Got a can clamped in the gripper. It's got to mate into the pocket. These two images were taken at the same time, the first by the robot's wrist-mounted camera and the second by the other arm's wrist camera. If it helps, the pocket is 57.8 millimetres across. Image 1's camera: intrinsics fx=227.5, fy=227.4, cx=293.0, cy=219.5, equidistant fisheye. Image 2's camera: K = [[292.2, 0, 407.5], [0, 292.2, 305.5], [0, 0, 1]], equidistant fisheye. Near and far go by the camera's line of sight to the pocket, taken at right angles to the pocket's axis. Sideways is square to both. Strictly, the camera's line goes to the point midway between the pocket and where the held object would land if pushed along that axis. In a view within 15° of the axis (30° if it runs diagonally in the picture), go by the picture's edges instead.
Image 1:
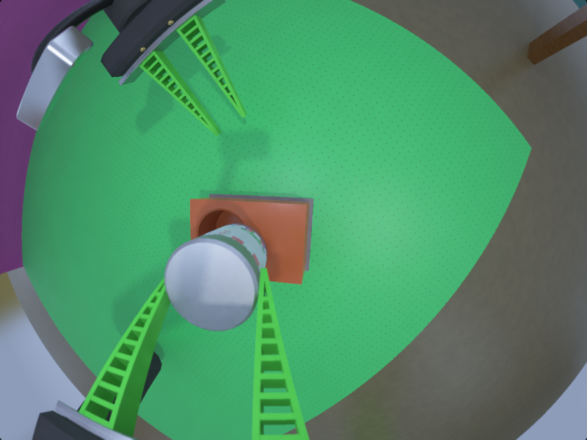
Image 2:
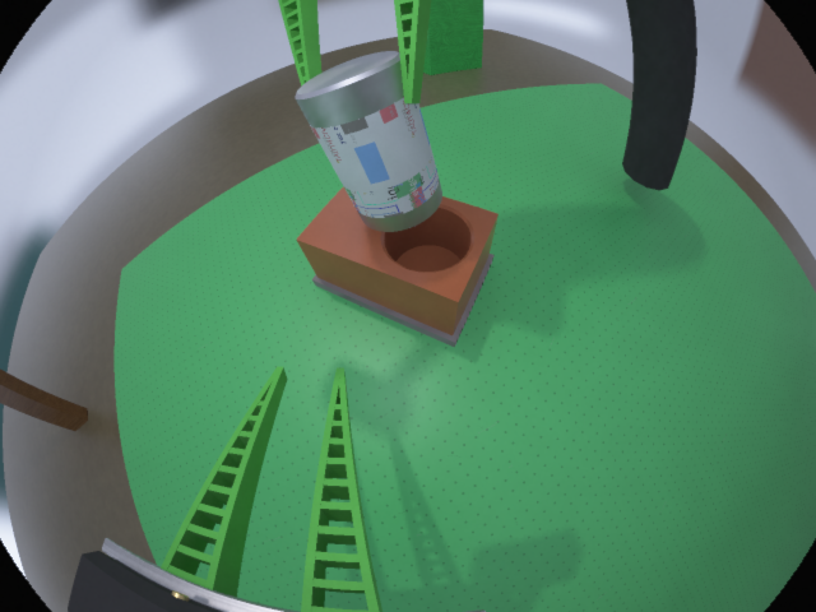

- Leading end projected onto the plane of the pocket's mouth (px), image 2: [402, 215]
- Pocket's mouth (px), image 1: [220, 238]
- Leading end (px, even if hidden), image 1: [237, 252]
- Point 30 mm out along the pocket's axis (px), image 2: [426, 199]
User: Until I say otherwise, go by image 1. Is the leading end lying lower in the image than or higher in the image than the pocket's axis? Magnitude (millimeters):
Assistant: 20 mm lower
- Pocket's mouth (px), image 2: [427, 234]
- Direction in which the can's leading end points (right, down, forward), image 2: [0.27, 0.48, 0.84]
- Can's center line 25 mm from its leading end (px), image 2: [389, 173]
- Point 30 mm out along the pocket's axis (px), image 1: [206, 245]
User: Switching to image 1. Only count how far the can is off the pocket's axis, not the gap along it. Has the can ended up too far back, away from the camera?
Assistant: No
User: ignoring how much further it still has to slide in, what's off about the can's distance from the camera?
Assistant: it's too close
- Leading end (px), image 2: [401, 203]
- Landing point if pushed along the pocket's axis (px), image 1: [241, 249]
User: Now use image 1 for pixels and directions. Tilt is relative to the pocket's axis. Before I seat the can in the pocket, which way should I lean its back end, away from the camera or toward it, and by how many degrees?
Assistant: Away from the camera, by 11.0 degrees.
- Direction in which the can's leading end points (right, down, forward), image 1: [-0.06, -0.07, 1.00]
